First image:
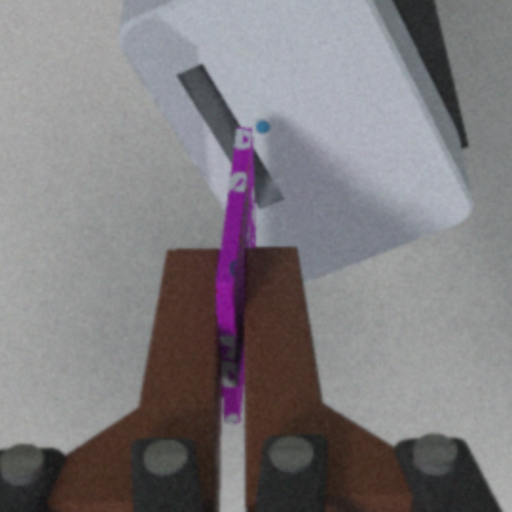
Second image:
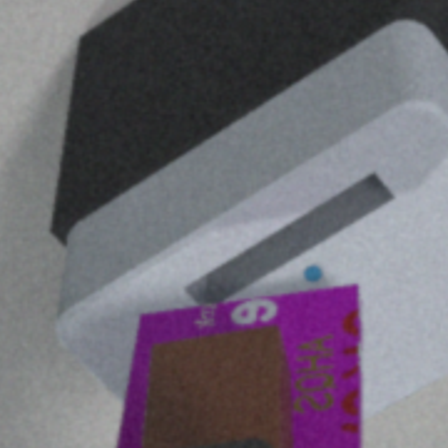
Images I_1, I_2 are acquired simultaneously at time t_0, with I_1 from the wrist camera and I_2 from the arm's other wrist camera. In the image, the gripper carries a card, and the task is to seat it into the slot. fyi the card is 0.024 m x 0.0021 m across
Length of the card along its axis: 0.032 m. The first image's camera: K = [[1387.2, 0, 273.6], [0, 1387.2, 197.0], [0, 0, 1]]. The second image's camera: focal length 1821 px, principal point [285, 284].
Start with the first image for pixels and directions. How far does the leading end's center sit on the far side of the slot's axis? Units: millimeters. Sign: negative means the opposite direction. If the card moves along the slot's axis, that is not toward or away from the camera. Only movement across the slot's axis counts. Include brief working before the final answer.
The first image: leading end at [247, 196], slot at [232, 139]
The second image: leading end at [250, 305], slot at [287, 243]
Let g be the gap along the axis, d the offset away from the first image's camera, and s the offset to the right in the first image
s ≈ 2.2 mm
In the first image it looks 8.0 mm out along the axis: 0.56 g + 0.83 d - 0.01 s = 8.0
In the second image it looks -4.2 mm across the axis (right is positive): -0.99 d + 0.12 s = -4.2
Solving: g = 7.6 mm, d = 4.5 mm
Answer: 4.5

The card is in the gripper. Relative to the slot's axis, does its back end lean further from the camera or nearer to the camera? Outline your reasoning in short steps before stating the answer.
Leading end at [247, 196]
30 mm back along its center line: [229, 346]
If it were straight, that would be at [248, 339]
The difference has a component of 7.2 px further from the camera
At about 6.03 px/mm, that's 7.2 / 6.03 = 1.2 mm
Its back end leans asin(1.2 / 30) = 2° that way, so its leading end points nearer to the camera
Answer: Further

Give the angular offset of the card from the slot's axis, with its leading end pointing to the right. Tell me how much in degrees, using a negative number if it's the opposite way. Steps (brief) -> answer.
Leading end at [247, 196]
30 mm back along its center line: [229, 346]
If it were straight, that would be at [248, 339]
The difference has a component of 18.3 px to the left
At about 8.09 px/mm, that's 18.3 / 8.09 = 2.3 mm
Its back end leans asin(2.3 / 30) = 4° that way, so its leading end points to the right
Answer: 4

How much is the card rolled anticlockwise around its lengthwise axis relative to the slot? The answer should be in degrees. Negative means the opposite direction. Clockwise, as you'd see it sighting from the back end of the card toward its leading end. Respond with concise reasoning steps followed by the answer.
Across its leading end, its midline runs from [239, 196] to [254, 196]
Matched to the slot, that would run from [240, 198] to [253, 193]
So it's rolled about 25° clockwise
Answer: -25

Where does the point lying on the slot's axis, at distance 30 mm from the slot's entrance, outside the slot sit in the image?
[230, 272]

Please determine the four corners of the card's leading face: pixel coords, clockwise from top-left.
[237, 126], [252, 126], [256, 260], [242, 260]

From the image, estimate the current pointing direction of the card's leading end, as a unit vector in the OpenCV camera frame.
[0.06, -0.62, 0.78]

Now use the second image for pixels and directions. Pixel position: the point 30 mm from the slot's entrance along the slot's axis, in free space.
[293, 420]

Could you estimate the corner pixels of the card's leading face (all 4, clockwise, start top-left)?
[140, 313], [358, 282], [361, 298], [144, 328]

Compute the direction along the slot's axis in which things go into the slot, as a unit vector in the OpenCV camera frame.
[-0.02, -0.59, 0.81]

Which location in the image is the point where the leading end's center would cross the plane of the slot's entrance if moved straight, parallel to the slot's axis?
[250, 264]

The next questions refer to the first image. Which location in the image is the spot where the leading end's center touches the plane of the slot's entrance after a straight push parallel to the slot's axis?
[247, 165]

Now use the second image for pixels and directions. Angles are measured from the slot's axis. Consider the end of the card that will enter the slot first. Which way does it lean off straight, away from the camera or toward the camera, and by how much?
Away from the camera, 4°

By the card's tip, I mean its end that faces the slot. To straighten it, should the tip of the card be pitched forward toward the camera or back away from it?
The tip should be pitched forward toward the camera.
